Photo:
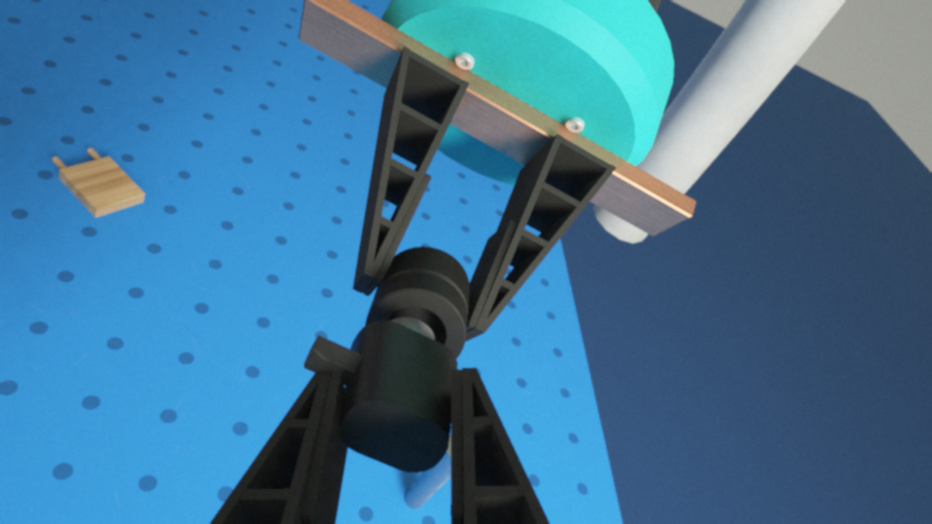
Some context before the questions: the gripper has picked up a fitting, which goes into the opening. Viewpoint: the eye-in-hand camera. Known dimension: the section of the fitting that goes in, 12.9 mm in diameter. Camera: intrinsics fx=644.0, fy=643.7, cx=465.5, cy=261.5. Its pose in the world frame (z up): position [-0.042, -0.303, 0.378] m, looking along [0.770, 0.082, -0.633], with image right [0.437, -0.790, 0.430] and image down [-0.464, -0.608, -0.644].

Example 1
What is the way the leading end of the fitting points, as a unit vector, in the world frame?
[0.89, 0.36, -0.27]
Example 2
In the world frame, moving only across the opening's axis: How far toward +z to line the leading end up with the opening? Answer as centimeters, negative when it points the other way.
0.04
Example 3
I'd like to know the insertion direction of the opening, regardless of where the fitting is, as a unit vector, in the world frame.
[0.91, 0.31, -0.27]
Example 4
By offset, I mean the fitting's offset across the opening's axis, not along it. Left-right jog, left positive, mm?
-1.6 mm
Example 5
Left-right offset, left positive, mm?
1.6 mm
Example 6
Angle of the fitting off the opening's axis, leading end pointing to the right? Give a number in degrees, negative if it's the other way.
-3.4
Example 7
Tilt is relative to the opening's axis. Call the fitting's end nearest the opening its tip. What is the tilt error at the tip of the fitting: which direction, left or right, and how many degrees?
Left, 3.4°
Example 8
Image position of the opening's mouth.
[415, 334]
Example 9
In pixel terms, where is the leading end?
[406, 340]
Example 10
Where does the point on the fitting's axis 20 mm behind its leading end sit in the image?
[399, 400]
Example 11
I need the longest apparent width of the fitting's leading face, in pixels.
56
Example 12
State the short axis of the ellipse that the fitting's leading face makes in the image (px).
46
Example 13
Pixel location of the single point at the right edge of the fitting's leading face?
[433, 345]
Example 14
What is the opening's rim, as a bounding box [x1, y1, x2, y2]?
[384, 307, 446, 359]
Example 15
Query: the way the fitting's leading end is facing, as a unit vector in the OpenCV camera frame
[-0.01, -0.46, 0.89]
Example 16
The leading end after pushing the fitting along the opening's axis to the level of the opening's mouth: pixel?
[408, 332]
